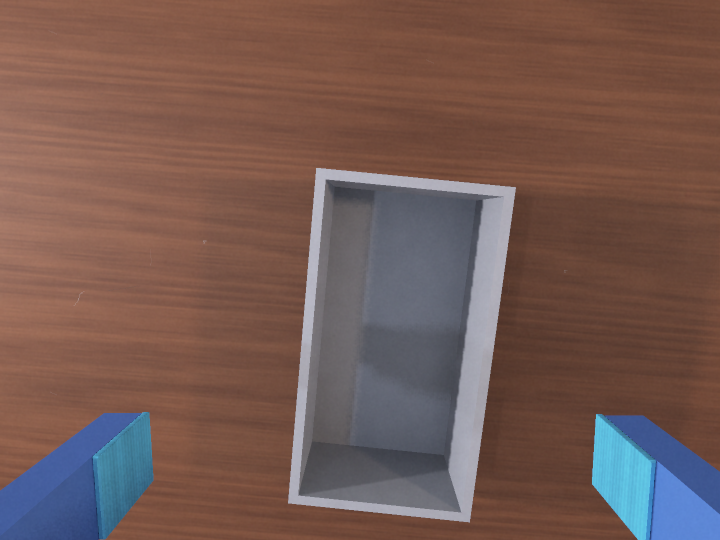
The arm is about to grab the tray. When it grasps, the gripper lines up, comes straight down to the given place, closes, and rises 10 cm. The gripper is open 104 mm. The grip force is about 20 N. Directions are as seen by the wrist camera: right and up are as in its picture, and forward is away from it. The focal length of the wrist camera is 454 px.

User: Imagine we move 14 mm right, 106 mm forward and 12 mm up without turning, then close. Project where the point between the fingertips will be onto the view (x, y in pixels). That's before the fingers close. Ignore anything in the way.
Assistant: (394, 332)

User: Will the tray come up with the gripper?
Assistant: Yes
